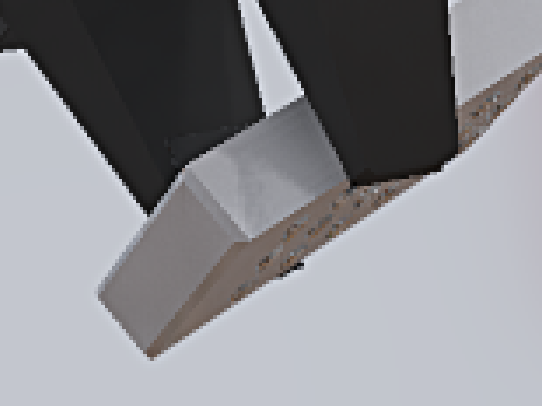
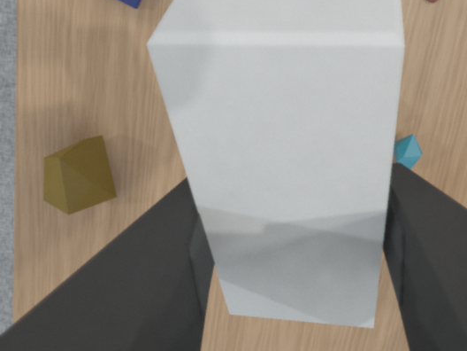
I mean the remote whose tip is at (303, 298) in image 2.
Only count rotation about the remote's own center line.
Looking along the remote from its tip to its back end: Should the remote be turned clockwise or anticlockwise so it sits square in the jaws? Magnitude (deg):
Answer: Clockwise, 9°
